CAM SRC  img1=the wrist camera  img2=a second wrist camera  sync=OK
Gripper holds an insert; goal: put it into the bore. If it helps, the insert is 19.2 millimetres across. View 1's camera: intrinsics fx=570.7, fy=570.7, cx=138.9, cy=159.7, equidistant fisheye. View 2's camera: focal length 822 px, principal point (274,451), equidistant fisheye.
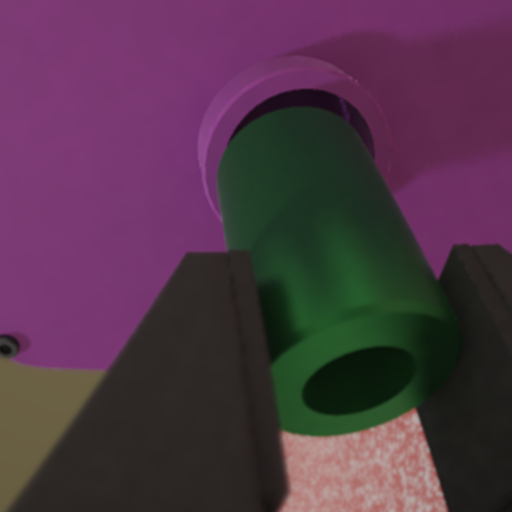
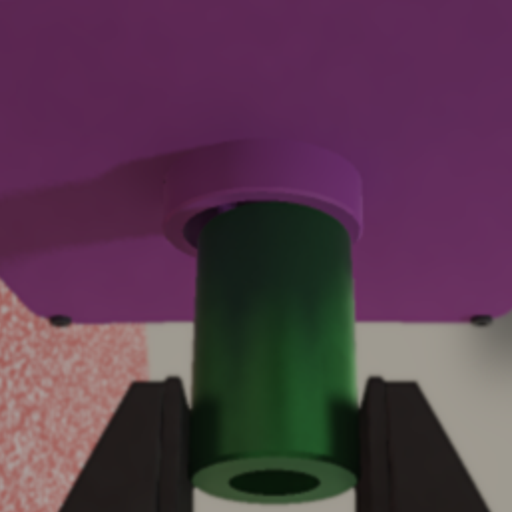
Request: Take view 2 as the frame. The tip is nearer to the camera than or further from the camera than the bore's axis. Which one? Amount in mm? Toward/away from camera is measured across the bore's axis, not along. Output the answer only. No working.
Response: 0.6 mm nearer
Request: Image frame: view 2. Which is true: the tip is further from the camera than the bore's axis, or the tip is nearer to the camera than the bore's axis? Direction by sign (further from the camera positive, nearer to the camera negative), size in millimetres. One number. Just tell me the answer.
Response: -0.6
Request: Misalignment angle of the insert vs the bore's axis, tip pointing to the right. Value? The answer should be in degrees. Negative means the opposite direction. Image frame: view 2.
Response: 0
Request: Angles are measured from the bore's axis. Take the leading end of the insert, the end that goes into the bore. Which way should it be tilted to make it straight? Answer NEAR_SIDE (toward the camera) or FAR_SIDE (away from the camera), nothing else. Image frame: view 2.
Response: NEAR_SIDE
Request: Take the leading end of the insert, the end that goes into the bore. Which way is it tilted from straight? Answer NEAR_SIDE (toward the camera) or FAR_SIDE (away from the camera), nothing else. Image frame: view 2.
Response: FAR_SIDE
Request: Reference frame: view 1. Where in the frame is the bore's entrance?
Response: (301,165)
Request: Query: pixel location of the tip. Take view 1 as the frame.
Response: (293,176)
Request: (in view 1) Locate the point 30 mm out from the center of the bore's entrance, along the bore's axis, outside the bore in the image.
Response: (385,306)
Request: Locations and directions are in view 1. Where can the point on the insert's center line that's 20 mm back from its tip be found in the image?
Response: (332,293)
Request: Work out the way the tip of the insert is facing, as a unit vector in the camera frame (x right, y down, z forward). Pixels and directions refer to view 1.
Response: [0.02, -0.54, 0.84]
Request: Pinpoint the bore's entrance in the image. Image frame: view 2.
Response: (262,233)
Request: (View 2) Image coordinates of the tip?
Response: (274,246)
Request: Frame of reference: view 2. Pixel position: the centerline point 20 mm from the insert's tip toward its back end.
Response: (274,393)
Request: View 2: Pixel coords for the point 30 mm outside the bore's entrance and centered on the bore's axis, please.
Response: (262,470)
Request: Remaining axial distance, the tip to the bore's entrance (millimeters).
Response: 2.0 mm
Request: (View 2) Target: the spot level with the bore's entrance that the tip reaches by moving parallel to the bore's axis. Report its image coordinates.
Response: (274,232)
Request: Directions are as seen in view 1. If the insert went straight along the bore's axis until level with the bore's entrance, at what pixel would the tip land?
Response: (289,169)
